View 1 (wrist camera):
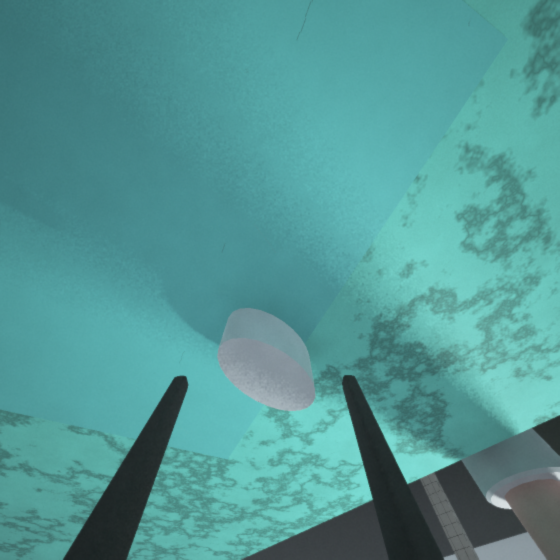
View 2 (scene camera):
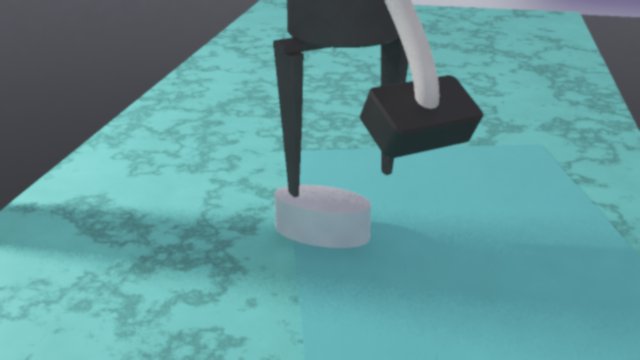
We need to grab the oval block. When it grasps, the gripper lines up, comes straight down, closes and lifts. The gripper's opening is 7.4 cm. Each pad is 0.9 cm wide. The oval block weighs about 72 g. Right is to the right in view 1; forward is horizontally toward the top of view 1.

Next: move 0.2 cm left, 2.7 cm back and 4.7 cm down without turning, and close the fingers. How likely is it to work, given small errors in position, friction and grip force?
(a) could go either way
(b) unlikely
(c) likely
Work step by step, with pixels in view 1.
Open fingertips: (215, 351) and (318, 351)
Their height above the table: 0.7 cm
Way in: clear.
The fingers overlap it by 2.3 cm from their tips.
Width at the pads: 5.4 cm
Once gripped, the pads press on it about 15° from head-on.
Weight: about 72 g
Center of mass: (269, 360), 0.1 cm horizontally from the middle of where it's gripped
The pads can hold that.
Answer: c

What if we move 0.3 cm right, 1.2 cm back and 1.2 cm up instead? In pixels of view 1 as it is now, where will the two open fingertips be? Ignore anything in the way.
(189, 421) and (351, 419)

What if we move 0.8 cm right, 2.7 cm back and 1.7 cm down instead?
(219, 387) and (341, 386)

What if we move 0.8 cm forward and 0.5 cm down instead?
(188, 359) and (341, 358)

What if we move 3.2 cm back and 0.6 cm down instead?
(201, 411) and (332, 410)

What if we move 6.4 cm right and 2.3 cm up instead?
(333, 430) and (522, 428)

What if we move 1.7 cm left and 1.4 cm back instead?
(159, 400) and (306, 399)

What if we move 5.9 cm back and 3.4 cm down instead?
(219, 397) and (320, 396)

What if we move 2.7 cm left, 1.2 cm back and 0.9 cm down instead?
(147, 383) and (286, 382)
